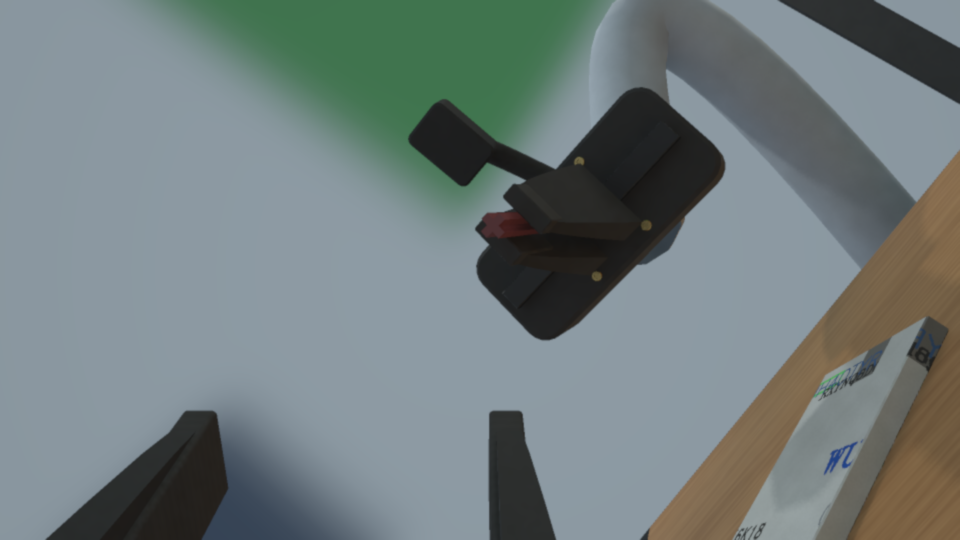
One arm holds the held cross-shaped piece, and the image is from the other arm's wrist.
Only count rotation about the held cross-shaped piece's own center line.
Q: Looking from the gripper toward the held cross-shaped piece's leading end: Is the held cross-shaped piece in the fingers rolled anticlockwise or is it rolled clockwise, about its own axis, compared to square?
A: anticlockwise
